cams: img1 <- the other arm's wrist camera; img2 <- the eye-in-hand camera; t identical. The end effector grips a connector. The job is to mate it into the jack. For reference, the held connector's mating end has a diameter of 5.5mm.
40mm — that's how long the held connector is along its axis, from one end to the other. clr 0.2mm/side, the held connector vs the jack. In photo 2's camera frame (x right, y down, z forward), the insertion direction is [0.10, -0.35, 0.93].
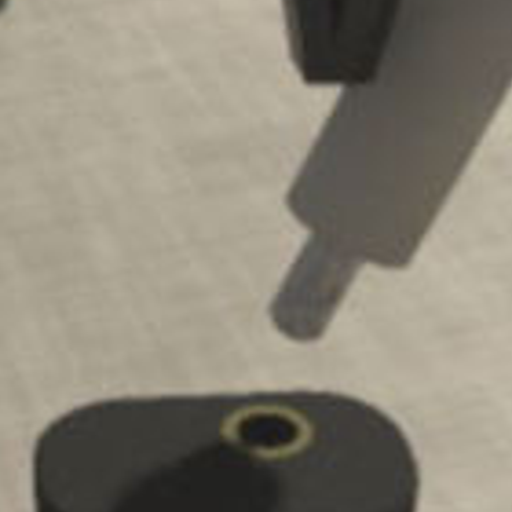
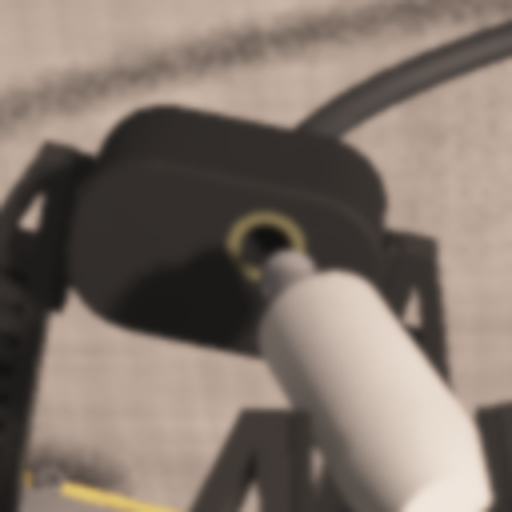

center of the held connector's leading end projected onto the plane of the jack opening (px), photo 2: (290, 229)
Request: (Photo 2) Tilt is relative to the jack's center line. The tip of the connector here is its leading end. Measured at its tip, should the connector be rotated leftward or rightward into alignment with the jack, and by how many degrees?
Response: Rightward, 24.9°
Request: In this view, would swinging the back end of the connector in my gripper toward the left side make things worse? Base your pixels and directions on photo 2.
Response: No
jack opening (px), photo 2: (266, 247)
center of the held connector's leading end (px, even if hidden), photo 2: (282, 270)
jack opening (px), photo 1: (267, 430)
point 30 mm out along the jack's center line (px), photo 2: (233, 400)
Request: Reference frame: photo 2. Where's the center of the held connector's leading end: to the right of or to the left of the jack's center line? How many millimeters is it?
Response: right, 2.1 mm
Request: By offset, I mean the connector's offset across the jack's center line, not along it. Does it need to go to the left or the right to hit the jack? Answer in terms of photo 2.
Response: left
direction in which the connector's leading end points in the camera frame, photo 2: [-0.32, -0.39, 0.86]
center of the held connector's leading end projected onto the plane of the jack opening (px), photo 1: (285, 413)
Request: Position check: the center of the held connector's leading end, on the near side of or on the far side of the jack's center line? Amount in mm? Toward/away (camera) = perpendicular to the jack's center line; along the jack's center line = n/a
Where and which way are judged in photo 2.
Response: near side, 2.6 mm
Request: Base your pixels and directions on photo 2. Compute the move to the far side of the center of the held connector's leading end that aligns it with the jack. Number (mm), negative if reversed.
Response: 2.6
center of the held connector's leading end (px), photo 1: (290, 329)
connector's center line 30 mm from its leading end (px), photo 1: (452, 40)
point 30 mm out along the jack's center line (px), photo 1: (283, 128)
